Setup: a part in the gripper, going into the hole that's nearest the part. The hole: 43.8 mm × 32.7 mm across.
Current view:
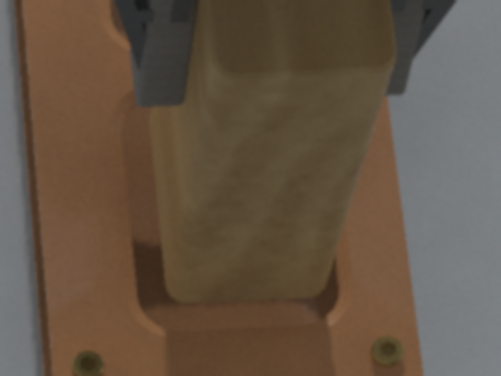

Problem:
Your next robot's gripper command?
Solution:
It's lined up and straight, so push it straight in.
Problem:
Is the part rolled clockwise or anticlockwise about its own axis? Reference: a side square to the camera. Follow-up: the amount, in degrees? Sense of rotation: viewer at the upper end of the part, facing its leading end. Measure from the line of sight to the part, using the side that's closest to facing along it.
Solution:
anticlockwise, 17°
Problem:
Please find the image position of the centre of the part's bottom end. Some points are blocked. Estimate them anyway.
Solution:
[236, 201]
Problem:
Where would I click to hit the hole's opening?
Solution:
[230, 205]
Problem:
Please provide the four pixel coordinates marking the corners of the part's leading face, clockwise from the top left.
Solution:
[151, 109], [301, 101], [324, 295], [170, 302]
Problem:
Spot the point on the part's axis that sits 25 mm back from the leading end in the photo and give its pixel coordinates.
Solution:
[256, 120]
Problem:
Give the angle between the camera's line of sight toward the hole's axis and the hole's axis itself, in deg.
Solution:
30°
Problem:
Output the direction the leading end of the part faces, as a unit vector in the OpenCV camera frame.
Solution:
[0.02, 0.36, 0.93]
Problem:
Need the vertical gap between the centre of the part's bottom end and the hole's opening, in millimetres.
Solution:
1.5 mm
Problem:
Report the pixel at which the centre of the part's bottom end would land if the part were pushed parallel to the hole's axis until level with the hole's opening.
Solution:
[235, 205]
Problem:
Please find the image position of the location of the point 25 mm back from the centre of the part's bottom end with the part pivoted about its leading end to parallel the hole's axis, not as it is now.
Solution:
[255, 120]
